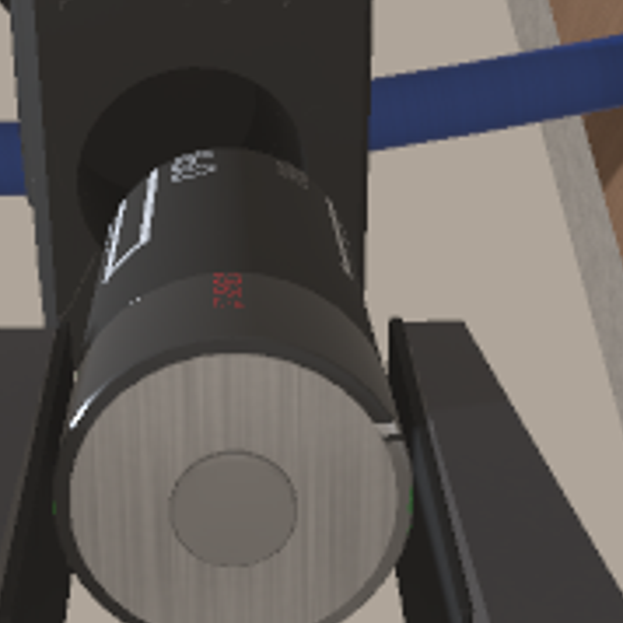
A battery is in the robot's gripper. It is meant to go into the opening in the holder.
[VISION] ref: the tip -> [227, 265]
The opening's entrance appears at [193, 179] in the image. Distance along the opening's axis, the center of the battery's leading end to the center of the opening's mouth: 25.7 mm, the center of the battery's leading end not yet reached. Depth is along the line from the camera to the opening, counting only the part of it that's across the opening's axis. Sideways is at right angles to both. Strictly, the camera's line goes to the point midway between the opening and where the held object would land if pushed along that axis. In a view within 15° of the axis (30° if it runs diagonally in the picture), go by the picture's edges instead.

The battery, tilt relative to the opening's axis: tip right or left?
Right
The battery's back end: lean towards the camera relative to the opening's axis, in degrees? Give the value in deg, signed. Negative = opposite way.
7
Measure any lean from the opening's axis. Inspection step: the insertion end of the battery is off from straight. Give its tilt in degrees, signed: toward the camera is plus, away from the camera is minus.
-7°
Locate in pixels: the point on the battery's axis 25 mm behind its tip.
[229, 362]
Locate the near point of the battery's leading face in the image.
[182, 155]
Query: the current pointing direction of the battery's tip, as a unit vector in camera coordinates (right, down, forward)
[-0.02, -0.34, 0.94]
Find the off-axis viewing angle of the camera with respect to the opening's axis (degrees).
22
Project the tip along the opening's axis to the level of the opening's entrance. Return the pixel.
[191, 180]
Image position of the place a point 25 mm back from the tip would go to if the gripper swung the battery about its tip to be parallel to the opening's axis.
[274, 379]
